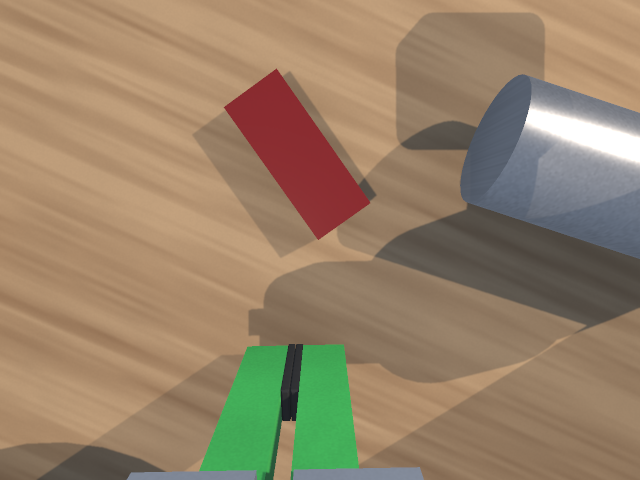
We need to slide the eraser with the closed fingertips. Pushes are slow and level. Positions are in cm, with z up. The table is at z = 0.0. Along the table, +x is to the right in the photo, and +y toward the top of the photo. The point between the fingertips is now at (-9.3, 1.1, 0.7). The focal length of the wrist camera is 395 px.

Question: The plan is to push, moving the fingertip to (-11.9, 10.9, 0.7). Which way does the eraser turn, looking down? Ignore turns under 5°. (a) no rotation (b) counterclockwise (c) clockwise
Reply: c
